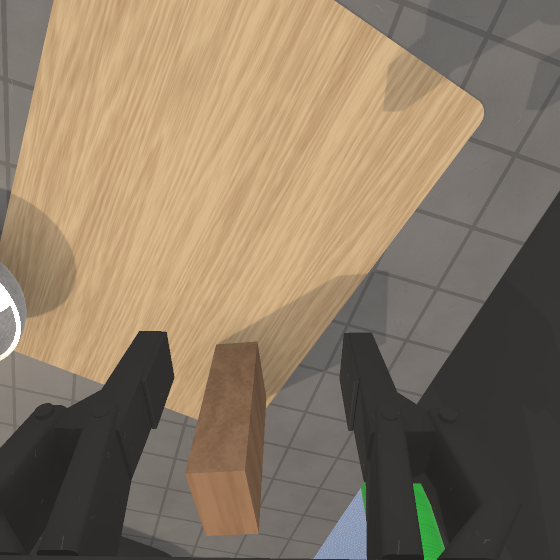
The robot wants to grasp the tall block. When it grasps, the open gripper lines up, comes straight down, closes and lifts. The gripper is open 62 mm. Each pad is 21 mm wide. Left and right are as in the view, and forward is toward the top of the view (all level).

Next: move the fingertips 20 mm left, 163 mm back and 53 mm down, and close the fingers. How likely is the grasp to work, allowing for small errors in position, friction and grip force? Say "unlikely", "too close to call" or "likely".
too close to call

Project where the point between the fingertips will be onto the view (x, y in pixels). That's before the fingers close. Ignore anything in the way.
(238, 491)
